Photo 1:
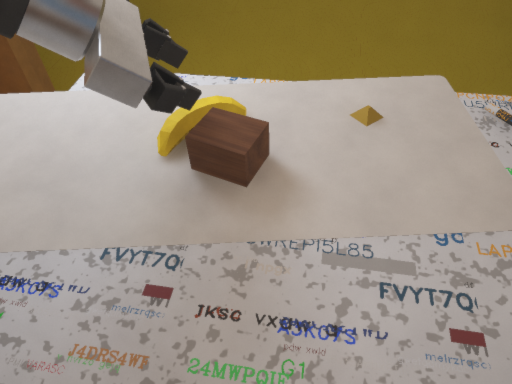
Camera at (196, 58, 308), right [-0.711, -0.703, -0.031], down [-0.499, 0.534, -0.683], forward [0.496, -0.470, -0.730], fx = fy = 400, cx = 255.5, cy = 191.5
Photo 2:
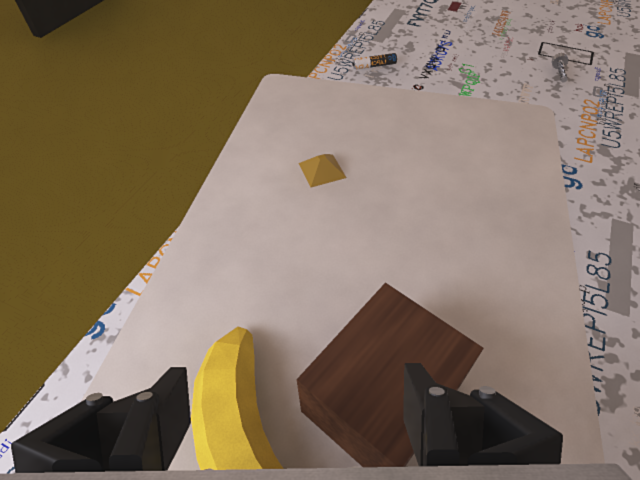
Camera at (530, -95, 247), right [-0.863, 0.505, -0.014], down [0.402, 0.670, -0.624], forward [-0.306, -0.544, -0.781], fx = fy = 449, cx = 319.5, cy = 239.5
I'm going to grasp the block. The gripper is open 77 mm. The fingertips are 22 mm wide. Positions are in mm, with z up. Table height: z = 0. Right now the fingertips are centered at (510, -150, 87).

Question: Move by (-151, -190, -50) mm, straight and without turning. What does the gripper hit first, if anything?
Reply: Nothing
